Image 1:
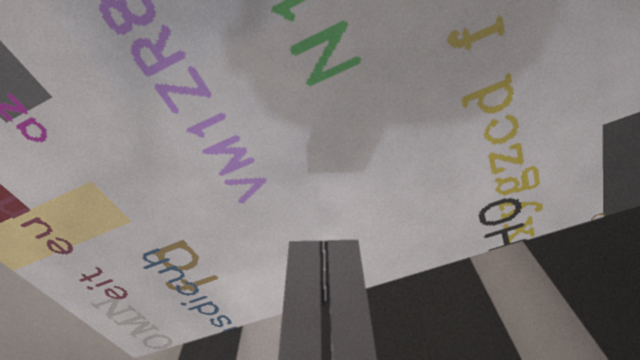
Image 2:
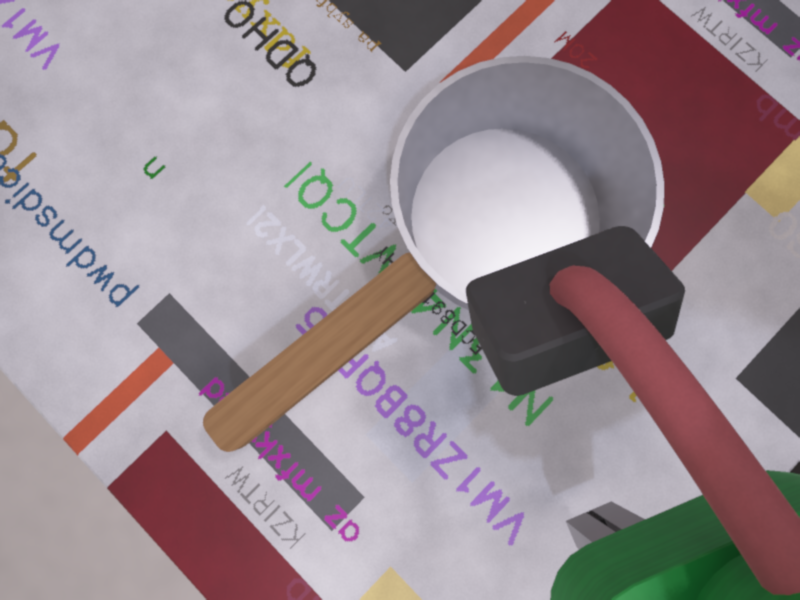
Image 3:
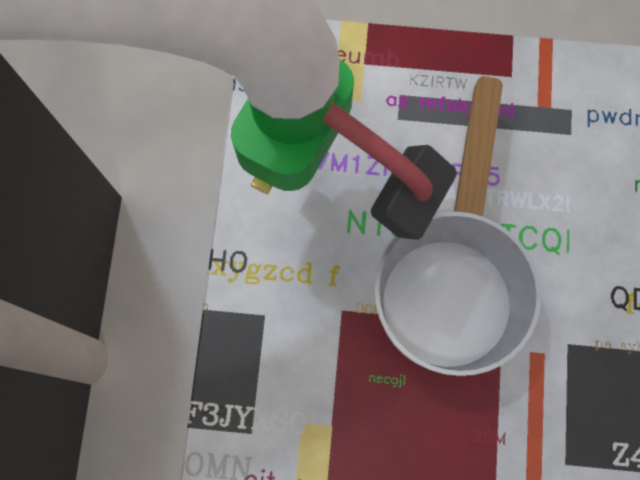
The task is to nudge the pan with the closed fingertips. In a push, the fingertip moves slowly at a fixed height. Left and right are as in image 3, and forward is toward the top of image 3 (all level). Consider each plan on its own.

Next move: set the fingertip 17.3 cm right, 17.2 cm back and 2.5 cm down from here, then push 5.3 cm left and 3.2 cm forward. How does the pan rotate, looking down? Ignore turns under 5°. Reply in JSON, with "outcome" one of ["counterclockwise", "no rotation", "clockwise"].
{"outcome": "clockwise"}

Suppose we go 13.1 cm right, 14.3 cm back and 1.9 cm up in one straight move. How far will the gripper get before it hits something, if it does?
About 9.5 cm

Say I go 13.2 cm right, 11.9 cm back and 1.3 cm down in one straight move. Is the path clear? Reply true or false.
false
